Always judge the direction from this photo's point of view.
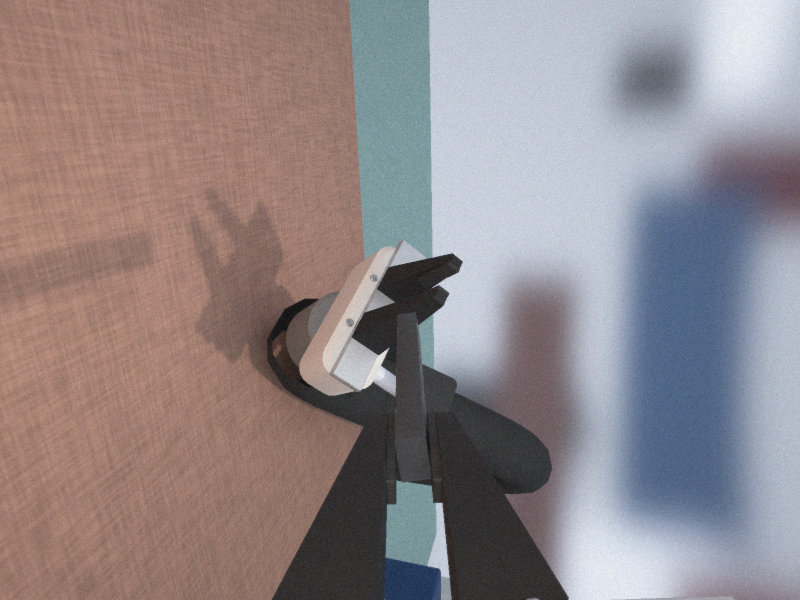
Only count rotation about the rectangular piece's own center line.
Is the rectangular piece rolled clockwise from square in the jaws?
no
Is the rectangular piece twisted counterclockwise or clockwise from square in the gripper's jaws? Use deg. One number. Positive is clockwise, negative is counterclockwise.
-6
